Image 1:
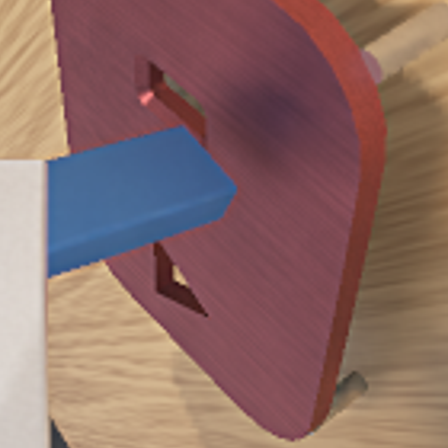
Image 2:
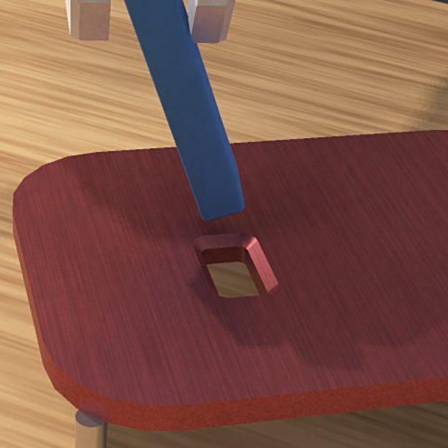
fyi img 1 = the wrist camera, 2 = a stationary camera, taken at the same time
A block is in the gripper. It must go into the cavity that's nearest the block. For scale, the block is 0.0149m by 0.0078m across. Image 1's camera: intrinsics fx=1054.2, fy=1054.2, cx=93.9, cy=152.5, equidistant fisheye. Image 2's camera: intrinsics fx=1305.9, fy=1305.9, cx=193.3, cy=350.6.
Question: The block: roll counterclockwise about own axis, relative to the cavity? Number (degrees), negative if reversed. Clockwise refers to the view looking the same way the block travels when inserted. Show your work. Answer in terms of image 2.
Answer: Across its leading end, its midline runs from [205, 200] to [236, 191]
Matched to the cavity, that would run from [206, 201] to [236, 189]
So it's rolled about 9° clockwise
So: -9
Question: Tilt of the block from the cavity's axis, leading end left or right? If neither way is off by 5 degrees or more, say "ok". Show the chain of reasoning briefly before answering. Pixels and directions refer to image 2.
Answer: Leading end at [221, 195]
30 mm back along its center line: [172, 52]
If it were straight, that would be at [234, 39]
The difference has a component of 60.5 px left
At about 6.09 px/mm, that's 60.5 / 6.09 = 9.9 mm
Its rear end leans asin(9.9 / 30) = 19° that way, so its leading end points right
So: Right
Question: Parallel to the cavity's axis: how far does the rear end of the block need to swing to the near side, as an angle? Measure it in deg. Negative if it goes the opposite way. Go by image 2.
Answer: -6
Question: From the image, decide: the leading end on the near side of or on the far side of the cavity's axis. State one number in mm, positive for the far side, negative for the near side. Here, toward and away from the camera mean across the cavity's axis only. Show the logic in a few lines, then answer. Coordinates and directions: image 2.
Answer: Image 2: leading end at [221, 195], cavity at [234, 264]
Image 1: leading end at [204, 170], cavity at [169, 102]
Let g be the gap along the axis, d the offset away from image 2's camera, and s the offset to the right in image 2
s ≈ -3.4 mm
In image 2 it looks 11.9 mm out along the axis: 0.83 g + 0.56 d + 0.01 s = 11.9
In image 1 it looks 11.9 mm across the axis (down is positive): 0.93 d + 0.37 s = 11.9
Solving: g = 4.8 mm, d = 14.1 mm
So: 14.1
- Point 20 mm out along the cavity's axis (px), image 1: [70, 159]
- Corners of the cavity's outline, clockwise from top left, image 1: [139, 59], [200, 110], [199, 146], [141, 96]
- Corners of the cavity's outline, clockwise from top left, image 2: [200, 241], [246, 237], [270, 287], [222, 292]
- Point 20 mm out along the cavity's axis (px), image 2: [244, 162]
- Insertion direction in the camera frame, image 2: [-0.06, 0.78, 0.62]
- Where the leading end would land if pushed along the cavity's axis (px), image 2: [219, 218]
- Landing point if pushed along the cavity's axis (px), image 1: [227, 156]
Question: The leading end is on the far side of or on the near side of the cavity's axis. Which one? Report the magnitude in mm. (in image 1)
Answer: 7.9 mm to the near side
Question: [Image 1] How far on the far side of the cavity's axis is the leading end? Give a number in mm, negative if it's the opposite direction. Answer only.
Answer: -7.9
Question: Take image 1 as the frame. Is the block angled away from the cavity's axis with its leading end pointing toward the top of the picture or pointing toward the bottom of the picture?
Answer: Down
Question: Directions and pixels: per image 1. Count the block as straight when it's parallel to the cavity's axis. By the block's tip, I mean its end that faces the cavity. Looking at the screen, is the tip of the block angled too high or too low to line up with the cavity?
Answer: Too low
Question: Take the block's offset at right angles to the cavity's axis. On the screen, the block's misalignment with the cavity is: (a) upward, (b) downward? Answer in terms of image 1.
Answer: (b) downward
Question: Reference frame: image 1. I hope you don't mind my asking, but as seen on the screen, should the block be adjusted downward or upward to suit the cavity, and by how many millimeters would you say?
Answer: Upward, 12.2 mm
